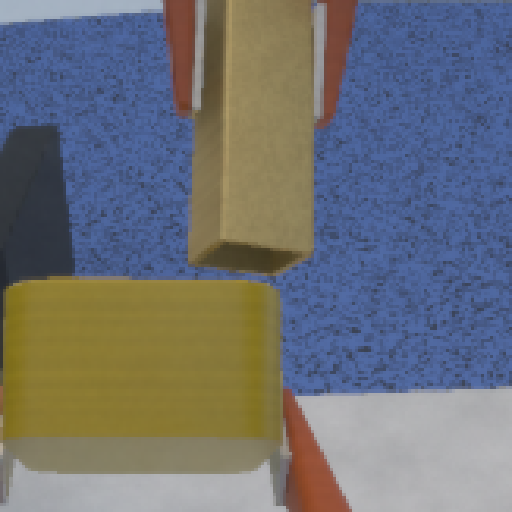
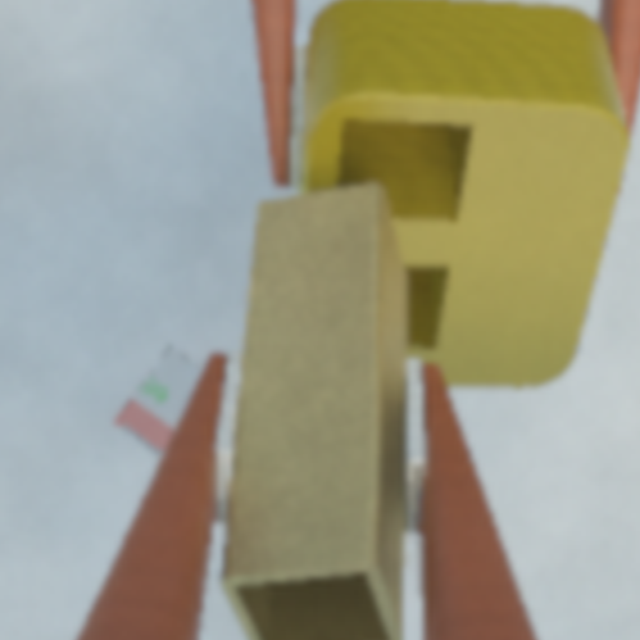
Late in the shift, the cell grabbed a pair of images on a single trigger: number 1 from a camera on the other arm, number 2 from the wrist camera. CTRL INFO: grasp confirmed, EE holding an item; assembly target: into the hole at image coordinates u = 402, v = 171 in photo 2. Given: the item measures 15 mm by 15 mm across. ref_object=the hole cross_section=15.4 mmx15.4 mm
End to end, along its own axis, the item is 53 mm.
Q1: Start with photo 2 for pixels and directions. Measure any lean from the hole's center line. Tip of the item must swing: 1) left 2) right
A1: 1
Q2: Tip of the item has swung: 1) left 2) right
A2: 2
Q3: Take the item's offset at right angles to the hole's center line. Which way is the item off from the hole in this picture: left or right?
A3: left
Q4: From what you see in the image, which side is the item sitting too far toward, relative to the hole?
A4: The left
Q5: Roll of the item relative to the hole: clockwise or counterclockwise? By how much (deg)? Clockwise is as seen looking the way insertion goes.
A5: Counterclockwise, 16.4°
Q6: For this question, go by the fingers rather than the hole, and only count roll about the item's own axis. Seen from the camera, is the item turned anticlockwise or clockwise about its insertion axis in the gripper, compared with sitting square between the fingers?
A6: Anticlockwise
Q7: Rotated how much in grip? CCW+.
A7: +14.7°
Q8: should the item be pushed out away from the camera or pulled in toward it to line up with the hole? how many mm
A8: pulled in toward the camera, 3.5 mm
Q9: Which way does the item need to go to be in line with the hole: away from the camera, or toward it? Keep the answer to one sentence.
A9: It needs to go toward the camera.
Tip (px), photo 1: (249, 259)
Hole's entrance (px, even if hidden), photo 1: (196, 299)
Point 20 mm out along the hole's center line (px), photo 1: (195, 170)
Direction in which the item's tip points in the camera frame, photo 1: [-0.05, 0.99, -0.15]
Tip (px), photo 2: (332, 239)
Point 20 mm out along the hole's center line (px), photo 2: (410, 289)
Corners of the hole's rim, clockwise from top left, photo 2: (342, 118), (474, 124), (457, 221), (333, 216)
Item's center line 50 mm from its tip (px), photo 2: (315, 591)
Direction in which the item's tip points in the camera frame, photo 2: [0.02, -0.74, 0.68]
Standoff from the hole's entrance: 7.6 mm
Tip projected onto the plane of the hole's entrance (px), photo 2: (331, 196)
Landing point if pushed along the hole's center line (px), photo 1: (250, 308)
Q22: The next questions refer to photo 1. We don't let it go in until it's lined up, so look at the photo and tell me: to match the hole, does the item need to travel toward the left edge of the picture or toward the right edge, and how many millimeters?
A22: Toward the left edge, 7.8 mm
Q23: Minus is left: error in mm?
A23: 7.8 mm
